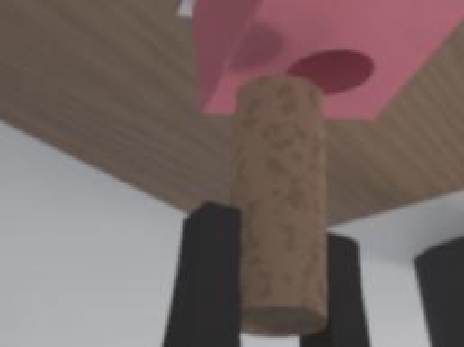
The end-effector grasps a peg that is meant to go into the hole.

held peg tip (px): (279,98)
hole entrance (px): (329,73)
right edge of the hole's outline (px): (375,66)
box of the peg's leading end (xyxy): [235, 74, 323, 121]
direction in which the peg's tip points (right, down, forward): [0.00, -0.81, 0.59]
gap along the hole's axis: 6 mm
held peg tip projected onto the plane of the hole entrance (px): (275,66)
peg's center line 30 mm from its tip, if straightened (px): (304,279)
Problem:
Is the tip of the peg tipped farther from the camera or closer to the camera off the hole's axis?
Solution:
farther
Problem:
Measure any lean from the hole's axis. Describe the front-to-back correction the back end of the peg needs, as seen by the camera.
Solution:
Leaning away from the camera
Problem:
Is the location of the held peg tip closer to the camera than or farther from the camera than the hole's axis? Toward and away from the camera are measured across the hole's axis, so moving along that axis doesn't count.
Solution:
closer
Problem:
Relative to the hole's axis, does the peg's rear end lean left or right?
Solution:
left
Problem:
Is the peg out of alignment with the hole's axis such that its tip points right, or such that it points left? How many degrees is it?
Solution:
right, 7°
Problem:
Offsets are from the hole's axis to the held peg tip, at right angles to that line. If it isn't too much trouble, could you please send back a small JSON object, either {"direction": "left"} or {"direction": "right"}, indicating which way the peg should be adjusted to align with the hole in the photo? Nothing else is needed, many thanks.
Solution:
{"direction": "right"}
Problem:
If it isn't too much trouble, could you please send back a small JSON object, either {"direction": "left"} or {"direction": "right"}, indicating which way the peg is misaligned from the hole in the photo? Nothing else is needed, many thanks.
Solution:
{"direction": "left"}
